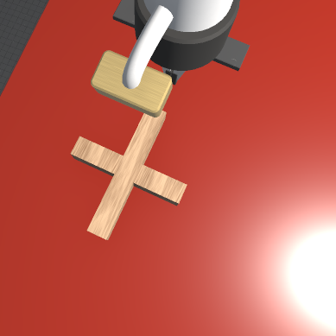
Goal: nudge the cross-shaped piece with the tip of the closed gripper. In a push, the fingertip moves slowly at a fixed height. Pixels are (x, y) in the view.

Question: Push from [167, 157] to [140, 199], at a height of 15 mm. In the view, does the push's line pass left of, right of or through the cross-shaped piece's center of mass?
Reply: Right of it

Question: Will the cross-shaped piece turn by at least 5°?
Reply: Yes
